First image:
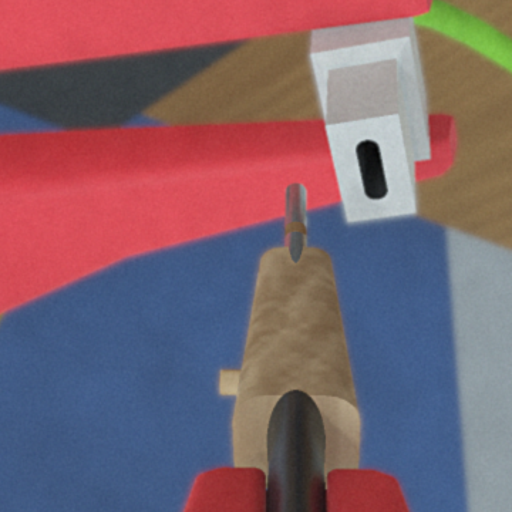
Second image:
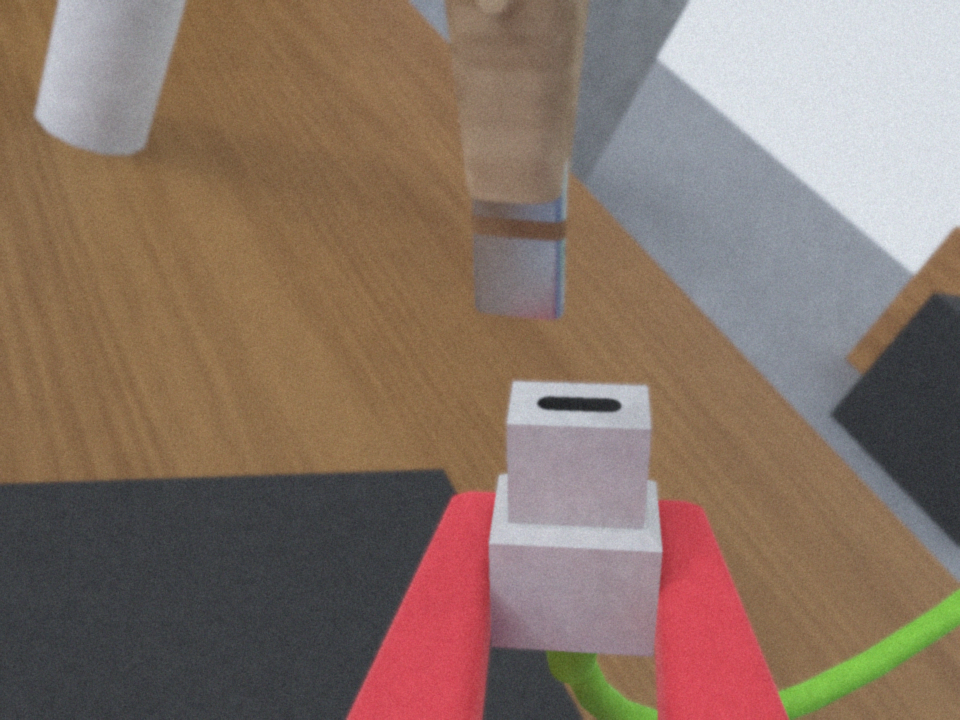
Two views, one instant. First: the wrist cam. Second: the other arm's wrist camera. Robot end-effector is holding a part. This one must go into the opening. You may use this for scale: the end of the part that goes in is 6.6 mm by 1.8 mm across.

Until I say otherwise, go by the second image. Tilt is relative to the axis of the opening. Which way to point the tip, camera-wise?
Away from the camera.
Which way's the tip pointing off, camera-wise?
Toward the camera.
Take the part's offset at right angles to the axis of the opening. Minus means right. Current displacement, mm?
5 mm
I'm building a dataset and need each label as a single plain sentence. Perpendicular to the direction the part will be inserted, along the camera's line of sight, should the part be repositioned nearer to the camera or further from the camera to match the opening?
It should be repositioned further from the camera.
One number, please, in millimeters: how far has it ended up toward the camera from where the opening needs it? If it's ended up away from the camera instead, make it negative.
+6 mm
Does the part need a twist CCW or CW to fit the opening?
It needs an 11.3° twist CCW.
